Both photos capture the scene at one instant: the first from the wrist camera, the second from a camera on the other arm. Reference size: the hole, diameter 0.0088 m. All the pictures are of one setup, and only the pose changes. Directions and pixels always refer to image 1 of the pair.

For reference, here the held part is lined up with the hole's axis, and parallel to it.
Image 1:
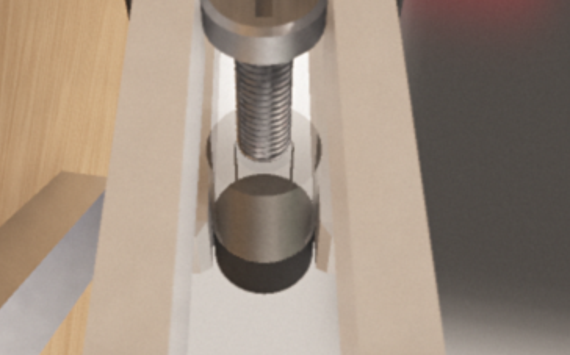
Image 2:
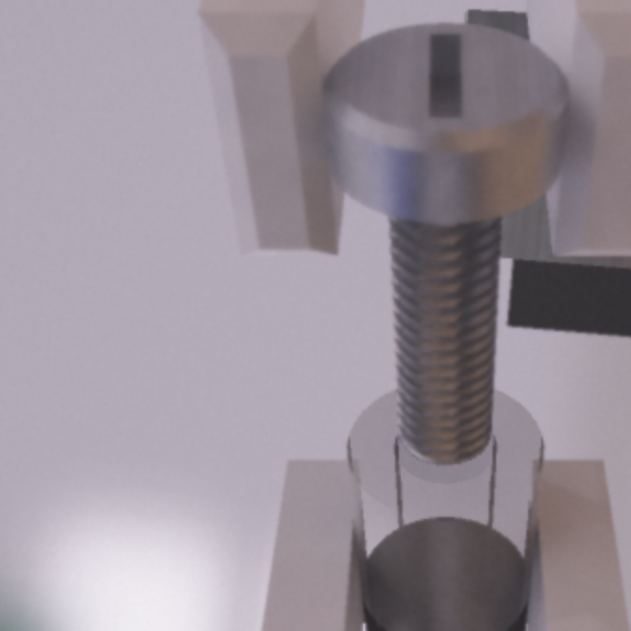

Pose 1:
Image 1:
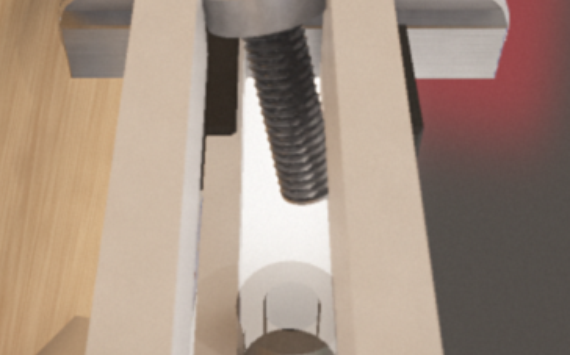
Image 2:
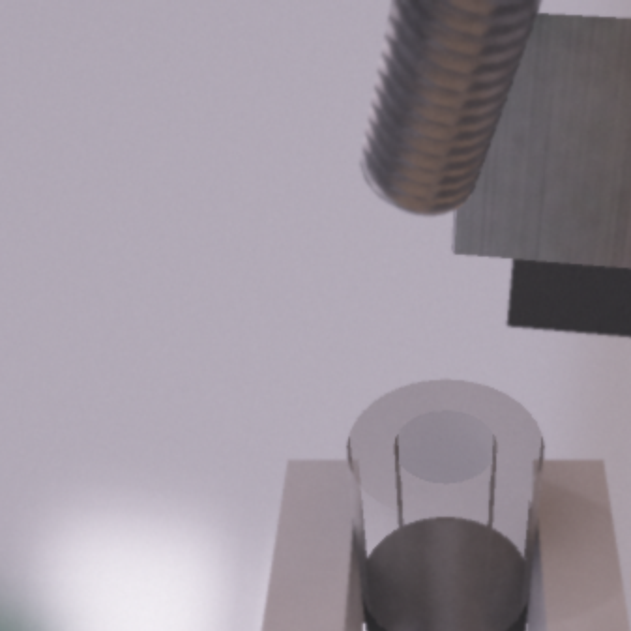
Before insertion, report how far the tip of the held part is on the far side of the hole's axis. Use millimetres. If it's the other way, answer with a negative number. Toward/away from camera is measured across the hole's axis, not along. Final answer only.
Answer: 0
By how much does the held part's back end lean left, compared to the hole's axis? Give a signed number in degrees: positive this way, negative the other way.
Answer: 14
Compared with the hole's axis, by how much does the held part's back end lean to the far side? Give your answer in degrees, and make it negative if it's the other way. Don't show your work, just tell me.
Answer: 17
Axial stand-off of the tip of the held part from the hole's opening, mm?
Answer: 26 mm

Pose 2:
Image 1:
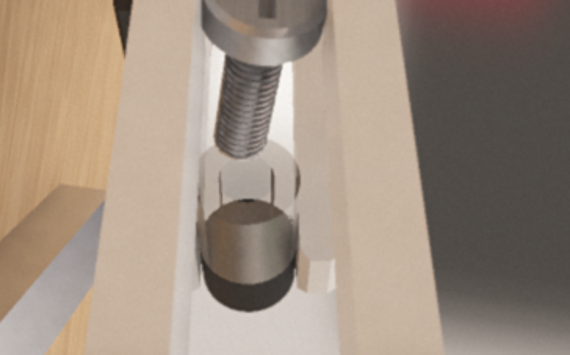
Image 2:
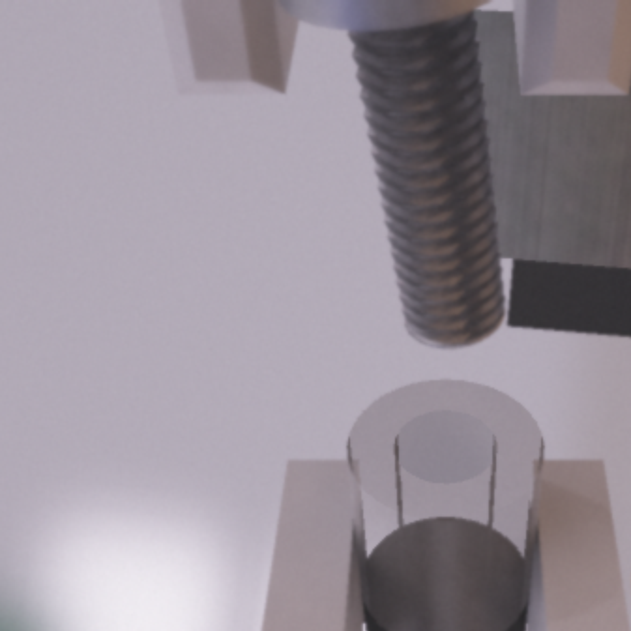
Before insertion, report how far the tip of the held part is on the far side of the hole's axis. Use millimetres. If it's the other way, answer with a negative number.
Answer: -2
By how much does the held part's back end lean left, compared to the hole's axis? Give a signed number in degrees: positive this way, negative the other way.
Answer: -7
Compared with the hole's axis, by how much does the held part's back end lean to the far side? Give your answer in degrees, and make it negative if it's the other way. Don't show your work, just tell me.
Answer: -1
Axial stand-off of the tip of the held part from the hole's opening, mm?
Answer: 12 mm

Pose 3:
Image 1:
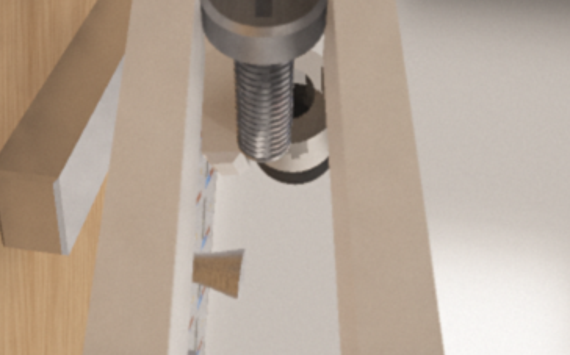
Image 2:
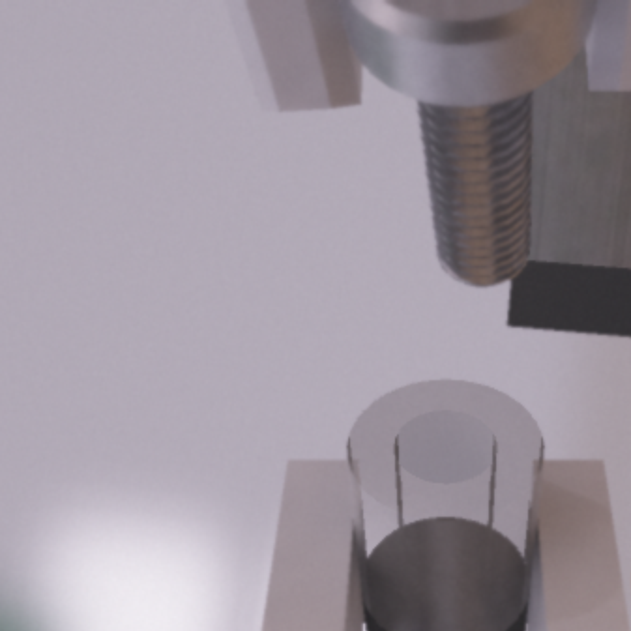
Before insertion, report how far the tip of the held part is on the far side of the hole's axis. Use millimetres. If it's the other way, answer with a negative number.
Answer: -11
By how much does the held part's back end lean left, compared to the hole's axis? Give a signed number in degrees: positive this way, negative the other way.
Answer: -7
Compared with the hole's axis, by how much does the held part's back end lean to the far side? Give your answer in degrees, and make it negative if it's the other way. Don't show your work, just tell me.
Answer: 20
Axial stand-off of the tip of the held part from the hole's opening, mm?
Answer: 12 mm

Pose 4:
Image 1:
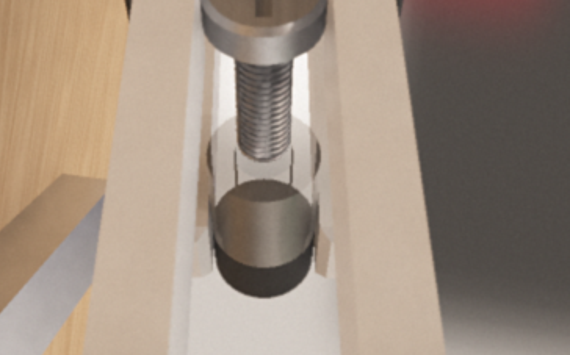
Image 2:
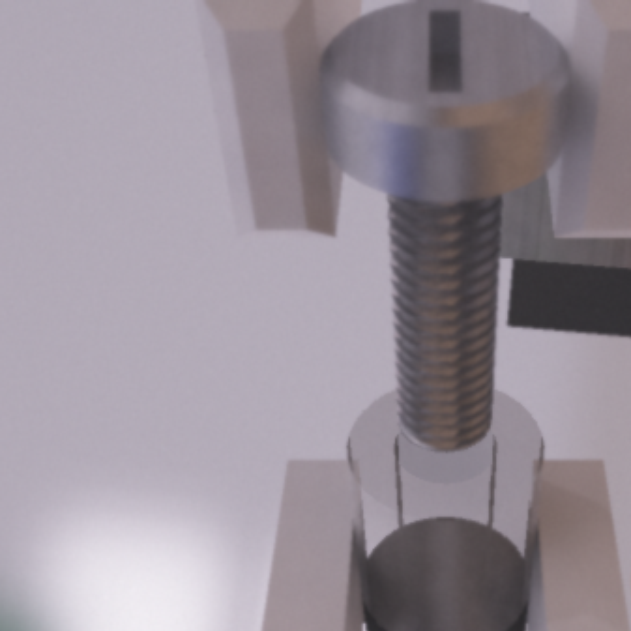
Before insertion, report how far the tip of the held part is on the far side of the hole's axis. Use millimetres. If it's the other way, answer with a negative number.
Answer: 0
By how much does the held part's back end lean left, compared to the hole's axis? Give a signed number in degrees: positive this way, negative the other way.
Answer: 0
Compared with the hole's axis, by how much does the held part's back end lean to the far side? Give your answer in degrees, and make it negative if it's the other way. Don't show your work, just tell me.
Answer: 0
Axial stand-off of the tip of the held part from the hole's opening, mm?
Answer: 3 mm
